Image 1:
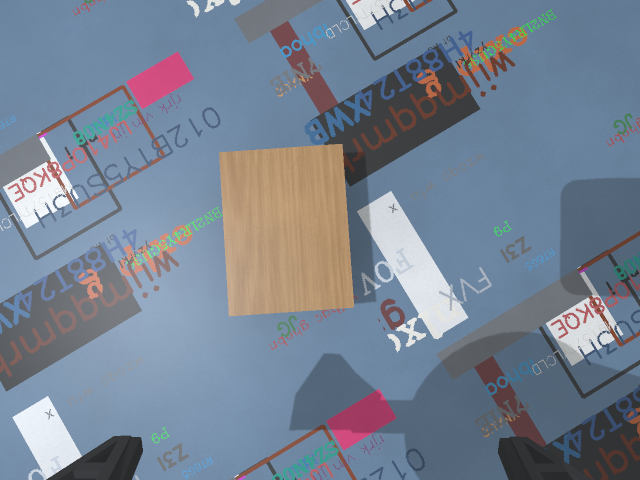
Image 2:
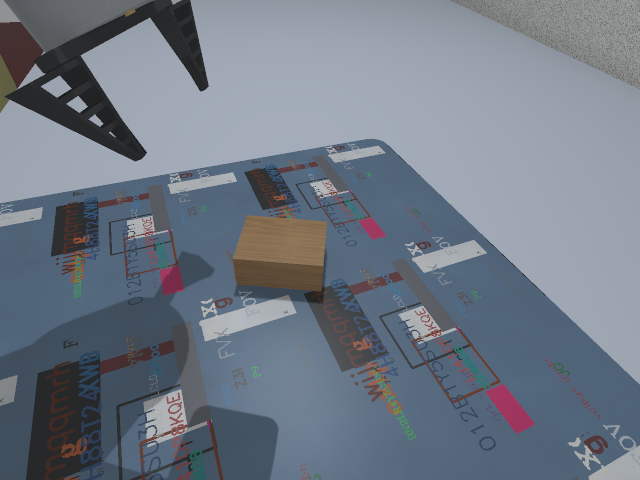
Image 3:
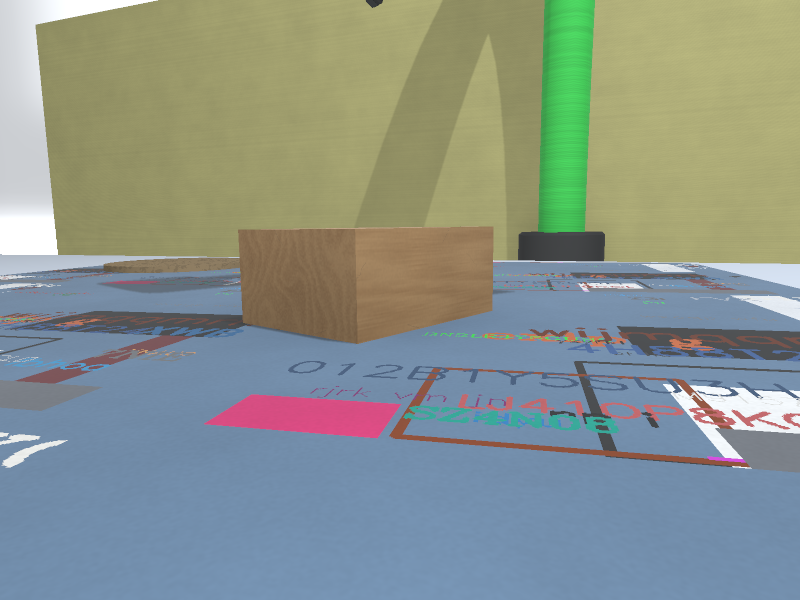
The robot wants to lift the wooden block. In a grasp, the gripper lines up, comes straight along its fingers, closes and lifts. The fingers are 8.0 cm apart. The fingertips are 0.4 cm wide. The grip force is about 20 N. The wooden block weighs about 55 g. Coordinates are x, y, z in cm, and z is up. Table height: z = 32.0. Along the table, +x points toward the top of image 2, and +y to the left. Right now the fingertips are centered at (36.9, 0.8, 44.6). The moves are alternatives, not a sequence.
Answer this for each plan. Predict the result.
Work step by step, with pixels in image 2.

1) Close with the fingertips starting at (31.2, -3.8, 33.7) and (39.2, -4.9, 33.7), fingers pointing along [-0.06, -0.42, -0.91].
Open fingertips: (257, 315) and (283, 235)
Their height above the table: 1.7 cm
Way in: a finger hits the wooden block at (275, 219).
Answer: A finger hits the wooden block on the way in.

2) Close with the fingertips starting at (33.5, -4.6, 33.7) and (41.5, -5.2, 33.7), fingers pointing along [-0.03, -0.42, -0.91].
Open fingertips: (273, 288) and (288, 216)
Their height above the table: 1.7 cm
Way in: clear.
The fingers overlap it by 1.3 cm from their tips.
Width at the pads: 4.8 cm
Once gripped, the pads press on it head-on.
Weight: about 55 g
Center of mass: (283, 252)
The pads can hold that.
Answer: It's held firmly, and lifts cleanly.

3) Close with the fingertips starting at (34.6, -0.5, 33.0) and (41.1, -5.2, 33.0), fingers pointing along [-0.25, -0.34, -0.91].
Open fingertips: (219, 281) and (288, 225)
Their height above the table: 1.0 cm
Way in: clear.
The fingers overlap it by 2.1 cm from their tips.
They meet a corner or a slope.
That's too steep for friction to hold.
Answer: It slips out as the fingers close.

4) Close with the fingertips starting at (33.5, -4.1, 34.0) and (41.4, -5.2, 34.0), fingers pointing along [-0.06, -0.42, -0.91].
Open fingertips: (266, 286) and (289, 214)
Their height above the table: 2.0 cm
Way in: clear.
The fingers overlap it by 1.0 cm from their tips.
Width at the pads: 4.9 cm
Once gripped, the pads press on it about 5° from head-on.
Weight: about 55 g
Center of mass: (283, 252)
The pads can hold that.
Answer: It's held firmly, and lifts cleanly.

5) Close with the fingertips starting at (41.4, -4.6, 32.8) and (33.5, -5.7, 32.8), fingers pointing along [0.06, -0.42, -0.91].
Open fingertips: (281, 225) and (290, 297)
Their height above the table: 0.8 cm
Way in: clear.
The fingers overlap it by 2.3 cm from their tips.
Width at the pads: 5.2 cm
Once gripped, the pads press on it about 10° from head-on.
Weight: about 55 g
Center of mass: (283, 252)
The pads can hold that.
Answer: It's held firmly, and lifts cleanly.

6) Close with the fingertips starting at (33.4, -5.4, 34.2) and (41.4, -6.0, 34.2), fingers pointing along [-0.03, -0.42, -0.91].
Open fingertips: (285, 285) and (298, 213)
Their height above the table: 2.2 cm
Way in: clear.
The fingers overlap it by 0.8 cm from their tips.
Width at the pads: 4.8 cm
Once gripped, the pads press on it head-on.
Weight: about 55 g
Center of mass: (283, 252)
The pads can hold that.
Answer: It's held firmly, and lifts cleanly.
